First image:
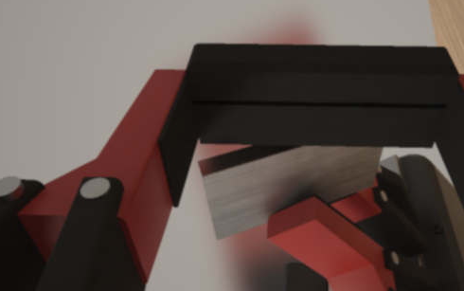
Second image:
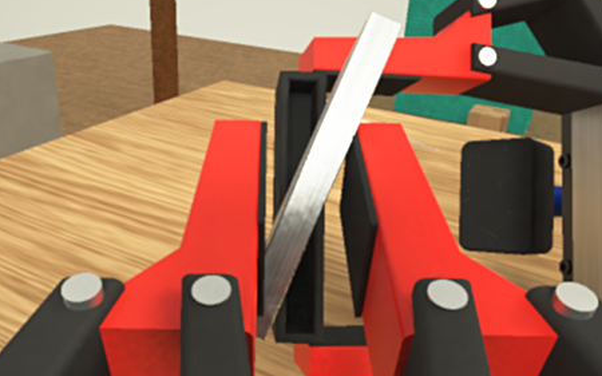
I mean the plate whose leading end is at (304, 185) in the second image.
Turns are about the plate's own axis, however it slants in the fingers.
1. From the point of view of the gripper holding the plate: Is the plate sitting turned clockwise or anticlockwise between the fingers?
clockwise
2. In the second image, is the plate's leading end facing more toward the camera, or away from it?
away
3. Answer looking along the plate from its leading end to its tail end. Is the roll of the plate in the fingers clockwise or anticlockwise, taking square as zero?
anticlockwise
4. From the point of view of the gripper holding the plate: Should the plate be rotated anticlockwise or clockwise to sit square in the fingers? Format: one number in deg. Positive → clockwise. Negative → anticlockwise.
-23
